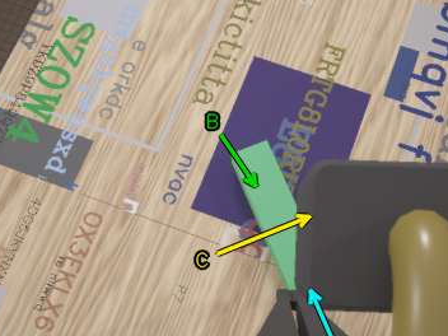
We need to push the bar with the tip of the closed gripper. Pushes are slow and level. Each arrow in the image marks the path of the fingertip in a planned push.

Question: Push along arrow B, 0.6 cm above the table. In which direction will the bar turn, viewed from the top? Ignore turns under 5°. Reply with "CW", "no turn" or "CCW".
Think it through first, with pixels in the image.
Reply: The push goes from (221, 136) to (255, 185).
In the image, it goes mostly down.
The center of mass is at (279, 221).
The push's line passes through the center of mass.
Pushing down, through the center of mass, slides it with almost no turn.
Answer: no turn
